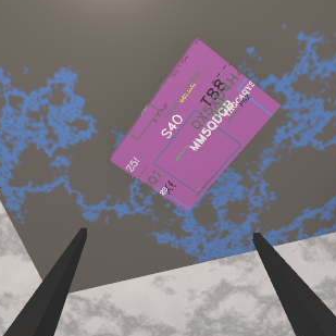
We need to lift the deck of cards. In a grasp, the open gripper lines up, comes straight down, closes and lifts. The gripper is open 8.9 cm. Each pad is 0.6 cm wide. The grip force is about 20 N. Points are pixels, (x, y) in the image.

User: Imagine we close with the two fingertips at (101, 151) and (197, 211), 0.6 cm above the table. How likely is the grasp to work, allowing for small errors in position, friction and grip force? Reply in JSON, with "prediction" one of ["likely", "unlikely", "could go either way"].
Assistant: {"prediction": "could go either way"}
